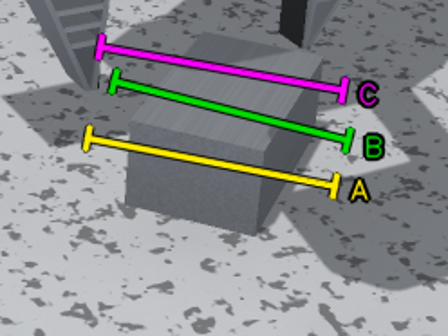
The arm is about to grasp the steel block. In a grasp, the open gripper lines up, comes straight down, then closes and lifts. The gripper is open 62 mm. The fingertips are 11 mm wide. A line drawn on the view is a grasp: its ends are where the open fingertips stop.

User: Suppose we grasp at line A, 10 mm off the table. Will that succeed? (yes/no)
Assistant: yes
